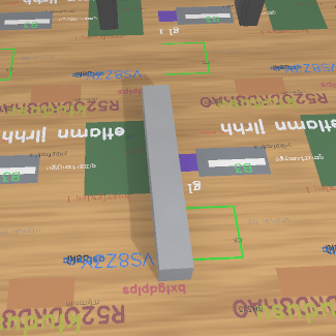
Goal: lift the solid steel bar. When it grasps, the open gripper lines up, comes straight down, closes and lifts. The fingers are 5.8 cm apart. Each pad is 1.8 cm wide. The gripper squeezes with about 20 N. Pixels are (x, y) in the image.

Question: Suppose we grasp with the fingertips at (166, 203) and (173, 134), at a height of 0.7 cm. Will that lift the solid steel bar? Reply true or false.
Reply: false
